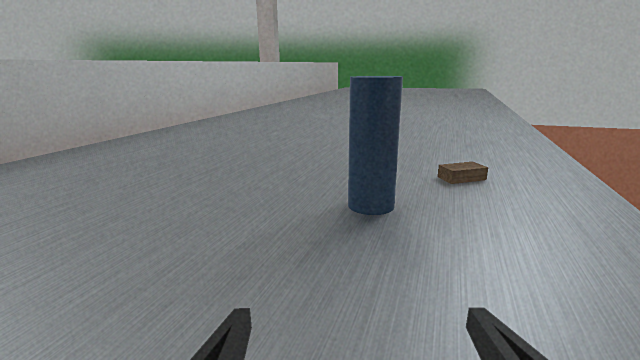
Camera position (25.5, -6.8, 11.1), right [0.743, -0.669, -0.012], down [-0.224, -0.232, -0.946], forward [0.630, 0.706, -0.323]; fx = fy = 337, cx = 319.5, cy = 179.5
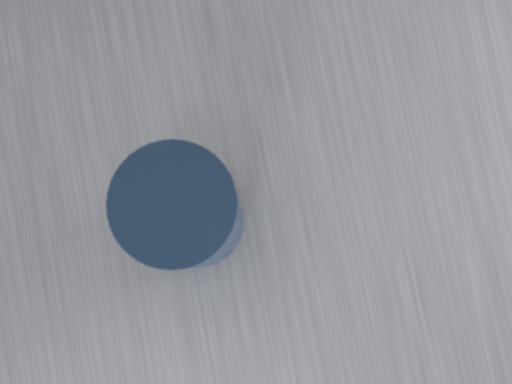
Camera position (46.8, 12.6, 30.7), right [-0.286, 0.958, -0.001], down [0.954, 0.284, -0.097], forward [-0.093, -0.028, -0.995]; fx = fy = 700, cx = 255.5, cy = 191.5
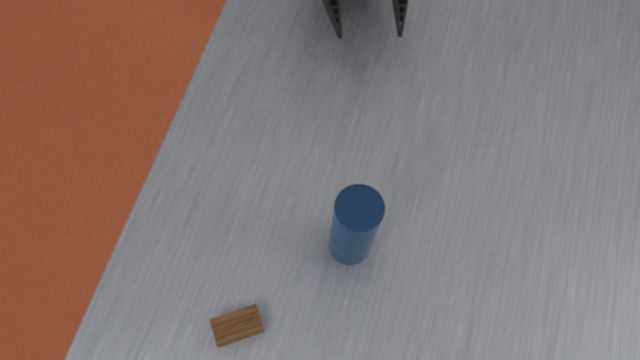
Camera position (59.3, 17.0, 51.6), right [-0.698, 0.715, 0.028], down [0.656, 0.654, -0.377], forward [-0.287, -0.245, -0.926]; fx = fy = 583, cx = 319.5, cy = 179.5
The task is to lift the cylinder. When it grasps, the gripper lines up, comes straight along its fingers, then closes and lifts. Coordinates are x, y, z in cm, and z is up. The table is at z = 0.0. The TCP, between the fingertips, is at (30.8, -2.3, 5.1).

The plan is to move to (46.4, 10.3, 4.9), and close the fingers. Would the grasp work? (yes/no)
yes
